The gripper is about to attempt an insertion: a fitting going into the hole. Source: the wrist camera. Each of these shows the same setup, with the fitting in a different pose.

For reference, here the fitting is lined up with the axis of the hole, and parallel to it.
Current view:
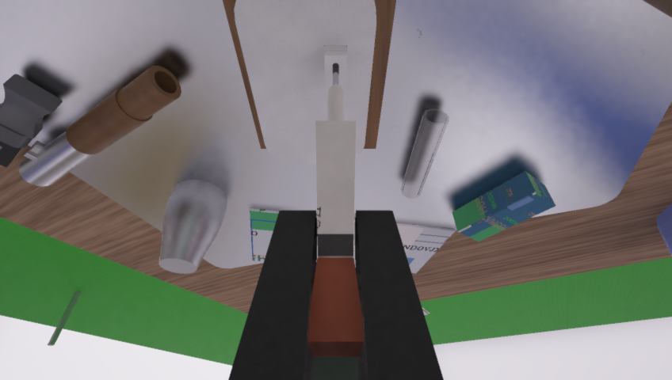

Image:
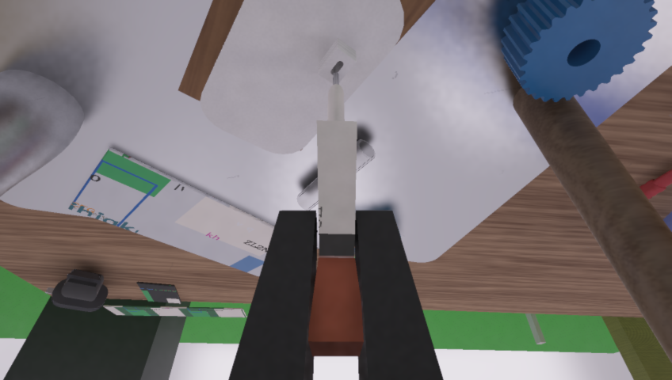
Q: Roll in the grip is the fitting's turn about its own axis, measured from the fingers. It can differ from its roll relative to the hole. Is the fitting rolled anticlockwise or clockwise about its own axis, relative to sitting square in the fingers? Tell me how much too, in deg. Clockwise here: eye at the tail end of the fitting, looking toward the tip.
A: Clockwise, 2°
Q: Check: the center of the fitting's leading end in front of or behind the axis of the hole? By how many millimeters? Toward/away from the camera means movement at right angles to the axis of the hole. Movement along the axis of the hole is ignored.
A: Behind, 3.1 mm
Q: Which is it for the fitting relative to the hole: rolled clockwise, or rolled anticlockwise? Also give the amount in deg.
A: Anticlockwise, 34°
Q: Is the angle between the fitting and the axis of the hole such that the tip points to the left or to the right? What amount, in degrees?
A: 0°
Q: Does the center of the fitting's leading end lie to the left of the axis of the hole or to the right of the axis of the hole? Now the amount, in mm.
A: Left, 0.3 mm
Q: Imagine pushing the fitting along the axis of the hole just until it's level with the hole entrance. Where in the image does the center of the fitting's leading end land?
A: (335, 77)

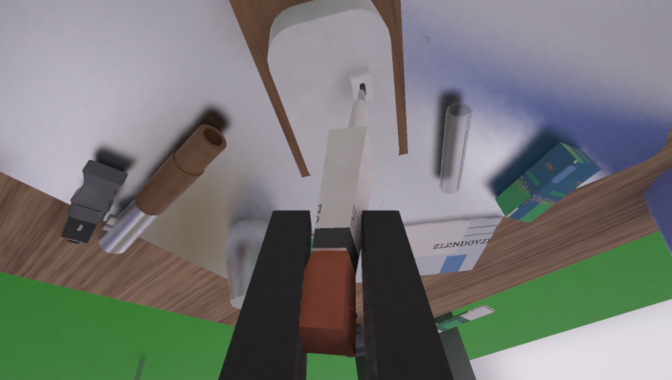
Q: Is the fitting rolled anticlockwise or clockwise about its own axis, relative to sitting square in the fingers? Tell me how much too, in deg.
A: Anticlockwise, 13°
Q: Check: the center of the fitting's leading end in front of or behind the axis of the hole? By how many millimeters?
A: In front, 4.0 mm
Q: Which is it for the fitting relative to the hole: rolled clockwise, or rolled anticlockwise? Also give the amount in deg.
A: Anticlockwise, 1°
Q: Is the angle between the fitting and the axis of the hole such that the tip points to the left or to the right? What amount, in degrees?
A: Right, 13°
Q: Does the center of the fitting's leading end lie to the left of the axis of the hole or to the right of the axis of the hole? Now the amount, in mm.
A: Left, 0.9 mm
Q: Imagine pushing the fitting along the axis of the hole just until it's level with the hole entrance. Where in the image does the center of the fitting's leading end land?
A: (357, 80)

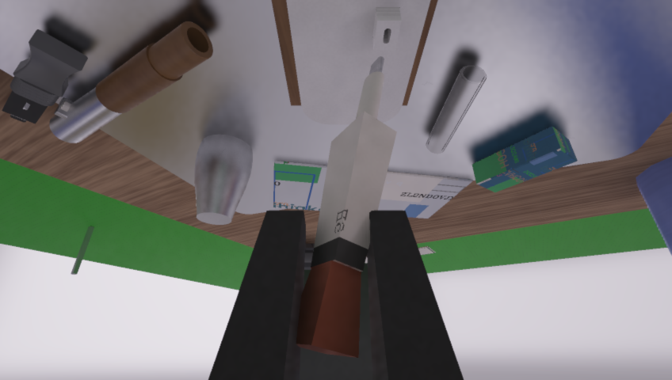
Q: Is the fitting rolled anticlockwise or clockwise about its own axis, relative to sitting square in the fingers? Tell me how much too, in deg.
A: Clockwise, 32°
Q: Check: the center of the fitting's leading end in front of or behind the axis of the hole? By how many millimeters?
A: In front, 0.7 mm
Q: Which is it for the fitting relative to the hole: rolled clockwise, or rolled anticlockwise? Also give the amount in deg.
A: Clockwise, 32°
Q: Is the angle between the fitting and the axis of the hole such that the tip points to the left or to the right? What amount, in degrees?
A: Right, 10°
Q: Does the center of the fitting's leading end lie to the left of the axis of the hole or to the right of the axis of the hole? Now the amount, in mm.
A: Left, 3.3 mm
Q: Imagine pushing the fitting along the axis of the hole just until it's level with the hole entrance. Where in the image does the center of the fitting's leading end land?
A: (375, 36)

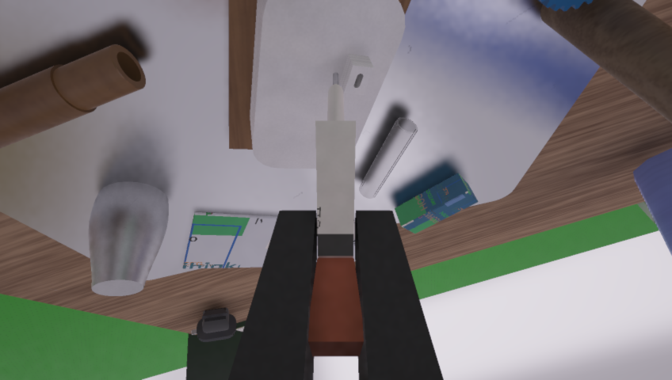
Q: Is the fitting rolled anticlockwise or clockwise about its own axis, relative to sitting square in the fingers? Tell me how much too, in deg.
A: 0°
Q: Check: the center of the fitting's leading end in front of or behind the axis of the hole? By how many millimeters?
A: In front, 4.2 mm
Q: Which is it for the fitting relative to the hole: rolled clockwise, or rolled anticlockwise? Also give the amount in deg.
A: Anticlockwise, 15°
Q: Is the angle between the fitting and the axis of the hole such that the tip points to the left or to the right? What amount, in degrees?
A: Right, 10°
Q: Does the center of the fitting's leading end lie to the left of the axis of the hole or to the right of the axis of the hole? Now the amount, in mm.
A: Left, 6.2 mm
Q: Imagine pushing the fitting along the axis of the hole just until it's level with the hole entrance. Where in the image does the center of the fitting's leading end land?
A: (335, 78)

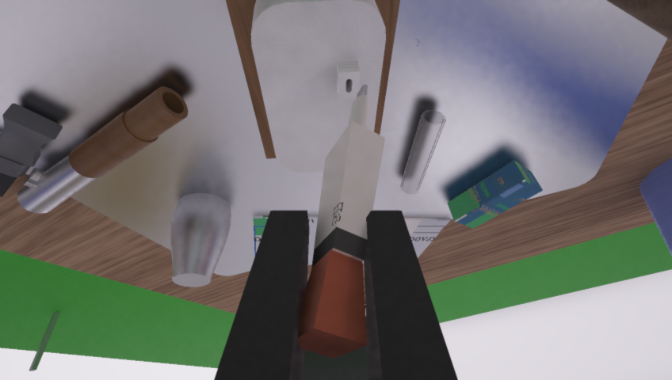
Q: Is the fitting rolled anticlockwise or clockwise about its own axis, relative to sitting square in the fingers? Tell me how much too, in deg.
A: Clockwise, 28°
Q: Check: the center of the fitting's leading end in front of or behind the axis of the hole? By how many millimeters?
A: In front, 1.8 mm
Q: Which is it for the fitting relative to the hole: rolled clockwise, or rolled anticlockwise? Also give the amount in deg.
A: Clockwise, 27°
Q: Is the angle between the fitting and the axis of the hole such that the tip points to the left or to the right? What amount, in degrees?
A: Right, 12°
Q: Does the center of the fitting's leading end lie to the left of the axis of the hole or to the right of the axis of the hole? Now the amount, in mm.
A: Right, 3.8 mm
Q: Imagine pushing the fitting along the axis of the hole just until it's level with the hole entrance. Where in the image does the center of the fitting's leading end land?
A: (359, 77)

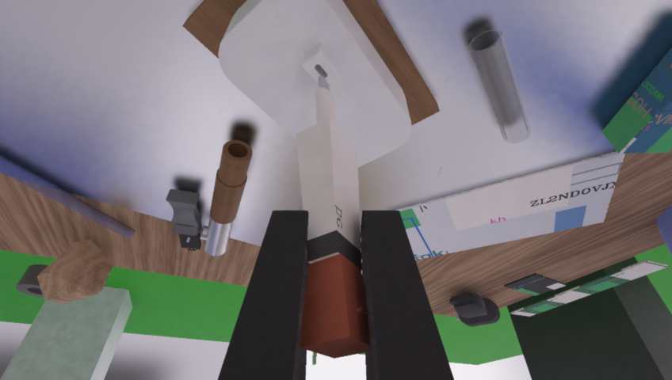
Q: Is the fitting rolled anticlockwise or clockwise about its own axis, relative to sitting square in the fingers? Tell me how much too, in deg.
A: Anticlockwise, 30°
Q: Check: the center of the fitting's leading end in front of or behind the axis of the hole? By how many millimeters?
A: Behind, 1.0 mm
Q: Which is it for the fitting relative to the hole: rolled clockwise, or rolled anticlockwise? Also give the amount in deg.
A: Clockwise, 7°
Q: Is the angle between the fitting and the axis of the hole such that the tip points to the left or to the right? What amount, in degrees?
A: Left, 3°
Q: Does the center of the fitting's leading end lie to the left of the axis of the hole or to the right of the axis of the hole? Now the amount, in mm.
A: Right, 1.0 mm
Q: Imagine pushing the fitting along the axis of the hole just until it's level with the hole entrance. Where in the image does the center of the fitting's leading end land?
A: (324, 74)

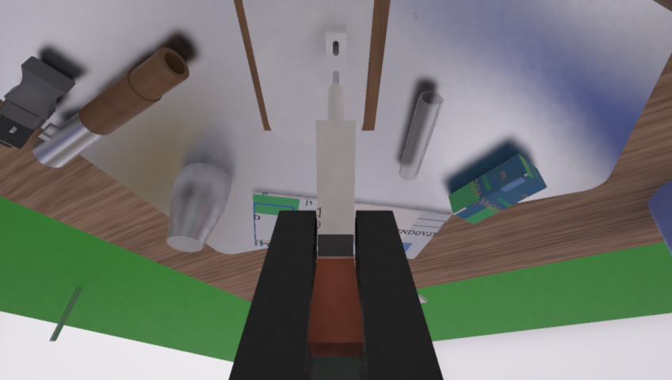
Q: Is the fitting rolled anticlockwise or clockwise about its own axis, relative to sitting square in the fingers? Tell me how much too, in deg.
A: 0°
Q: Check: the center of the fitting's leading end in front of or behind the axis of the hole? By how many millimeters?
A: Behind, 0.1 mm
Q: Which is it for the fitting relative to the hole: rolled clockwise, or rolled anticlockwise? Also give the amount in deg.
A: 0°
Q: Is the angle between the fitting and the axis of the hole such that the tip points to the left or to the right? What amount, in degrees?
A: 0°
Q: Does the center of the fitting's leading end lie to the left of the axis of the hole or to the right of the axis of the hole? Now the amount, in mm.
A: 0.0 mm
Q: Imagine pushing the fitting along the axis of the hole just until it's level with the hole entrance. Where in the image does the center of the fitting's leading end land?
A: (335, 48)
